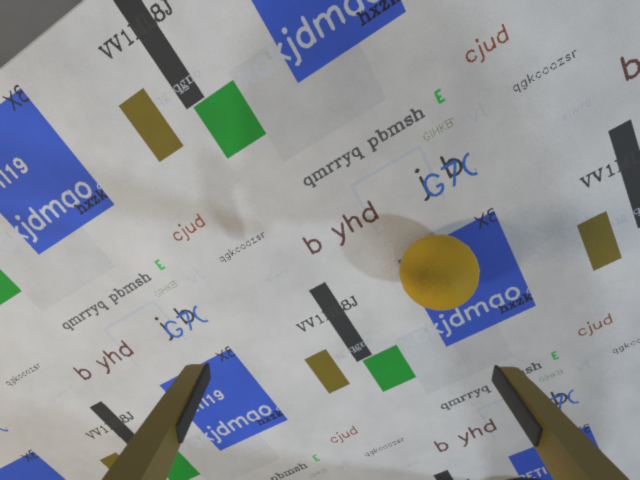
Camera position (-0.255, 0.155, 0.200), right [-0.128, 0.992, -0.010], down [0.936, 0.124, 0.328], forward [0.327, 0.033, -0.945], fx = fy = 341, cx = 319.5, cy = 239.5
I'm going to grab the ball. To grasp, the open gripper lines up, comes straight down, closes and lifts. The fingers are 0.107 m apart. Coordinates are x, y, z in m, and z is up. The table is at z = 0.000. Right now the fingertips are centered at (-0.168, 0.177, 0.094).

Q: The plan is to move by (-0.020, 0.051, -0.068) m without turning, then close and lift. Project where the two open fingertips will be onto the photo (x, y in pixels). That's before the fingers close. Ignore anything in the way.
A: (341, 266) and (534, 267)

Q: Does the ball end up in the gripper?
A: Yes

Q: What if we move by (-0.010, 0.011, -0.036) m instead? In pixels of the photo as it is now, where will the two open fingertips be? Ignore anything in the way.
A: (258, 304) and (486, 305)

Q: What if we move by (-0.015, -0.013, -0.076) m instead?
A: (230, 255) and (416, 256)
